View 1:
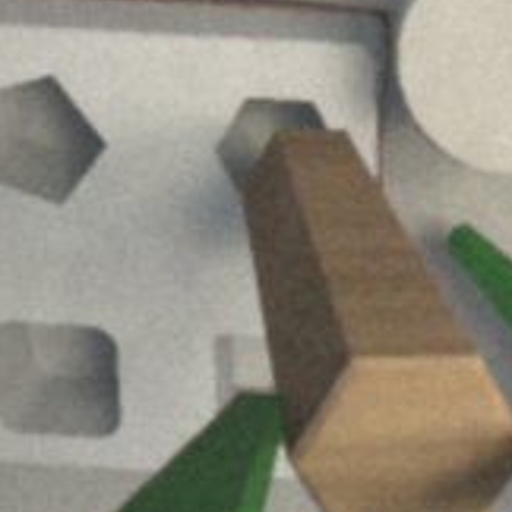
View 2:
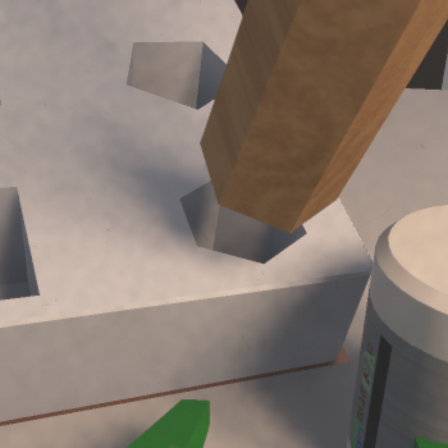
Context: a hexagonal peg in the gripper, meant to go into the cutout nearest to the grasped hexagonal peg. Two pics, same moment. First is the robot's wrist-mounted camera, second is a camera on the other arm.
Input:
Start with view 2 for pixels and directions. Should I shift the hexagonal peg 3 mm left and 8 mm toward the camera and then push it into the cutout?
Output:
Not yet. That move goes the wrong way. Swing the hexagonal peg's rear end 9° left and 8° away from the camera, pivoting on its leading end. Shift the hexagonal peg 3 mm left and 8 mm away from the camera. Then guide it straight in.
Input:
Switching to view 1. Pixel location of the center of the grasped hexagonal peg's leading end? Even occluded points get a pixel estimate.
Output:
[309, 187]
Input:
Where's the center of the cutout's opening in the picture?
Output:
[279, 154]
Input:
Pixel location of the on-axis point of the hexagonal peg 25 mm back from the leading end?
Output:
[322, 222]
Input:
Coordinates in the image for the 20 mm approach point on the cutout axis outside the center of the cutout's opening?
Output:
[267, 185]
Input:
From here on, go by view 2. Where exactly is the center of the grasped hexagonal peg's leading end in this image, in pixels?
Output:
[267, 175]
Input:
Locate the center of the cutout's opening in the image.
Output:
[243, 216]
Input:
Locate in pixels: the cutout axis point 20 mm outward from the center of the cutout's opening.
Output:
[257, 141]
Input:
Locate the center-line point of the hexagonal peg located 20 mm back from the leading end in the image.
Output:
[302, 101]
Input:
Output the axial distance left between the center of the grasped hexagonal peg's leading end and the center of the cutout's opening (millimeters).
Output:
19
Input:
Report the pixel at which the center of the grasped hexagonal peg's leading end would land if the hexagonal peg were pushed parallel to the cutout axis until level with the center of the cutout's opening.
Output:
[253, 244]
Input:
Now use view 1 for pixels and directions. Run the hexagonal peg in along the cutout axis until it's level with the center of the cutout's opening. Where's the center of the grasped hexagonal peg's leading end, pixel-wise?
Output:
[317, 158]
